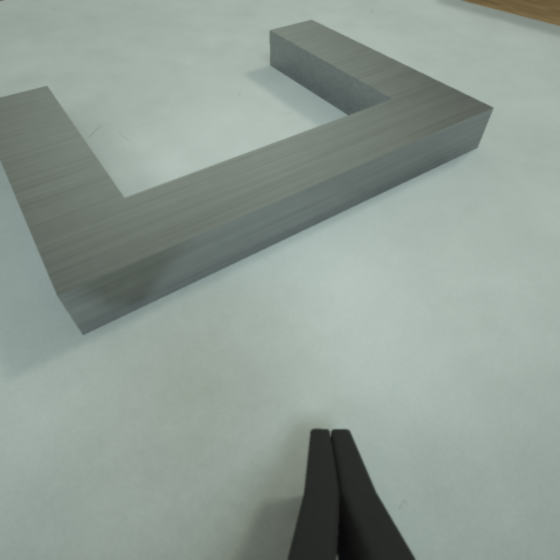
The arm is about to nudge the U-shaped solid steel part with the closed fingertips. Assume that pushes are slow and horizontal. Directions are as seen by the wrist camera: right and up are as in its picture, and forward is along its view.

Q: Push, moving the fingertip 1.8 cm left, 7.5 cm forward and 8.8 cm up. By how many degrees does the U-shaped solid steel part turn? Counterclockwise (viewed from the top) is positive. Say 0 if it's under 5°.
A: 0

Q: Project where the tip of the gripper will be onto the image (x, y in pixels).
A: [260, 155]

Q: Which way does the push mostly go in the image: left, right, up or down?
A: up

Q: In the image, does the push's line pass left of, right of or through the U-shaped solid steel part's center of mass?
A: Through it

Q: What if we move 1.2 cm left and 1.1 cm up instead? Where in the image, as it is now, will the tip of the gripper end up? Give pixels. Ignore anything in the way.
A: [273, 410]
